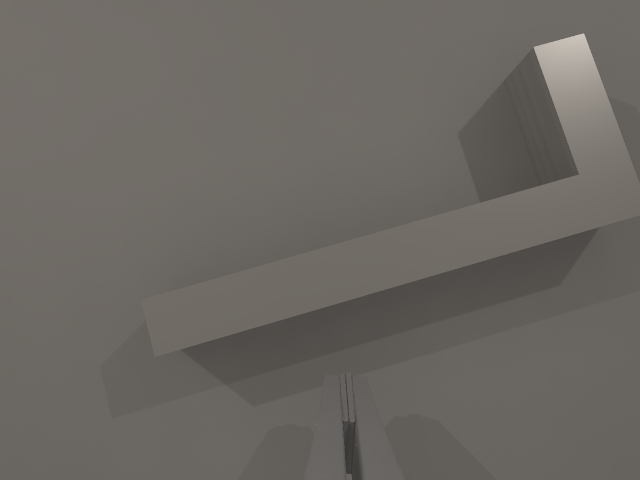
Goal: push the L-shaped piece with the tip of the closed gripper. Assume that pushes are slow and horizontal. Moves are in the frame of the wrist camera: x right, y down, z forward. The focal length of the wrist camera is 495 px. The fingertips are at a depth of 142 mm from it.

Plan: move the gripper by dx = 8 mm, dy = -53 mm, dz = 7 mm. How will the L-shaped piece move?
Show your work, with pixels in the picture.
The push goes from [343, 397] to [370, 214].
In the picture, it goes mostly up.
The center of mass is at [430, 227]. Projected to the push's height, it's at [434, 224].
The push's line passes left of the center of mass.
Pushing up, left of the center of mass, turns it clockwise.
Answer: It slides, and turns clockwise by about 20° (seen from above).
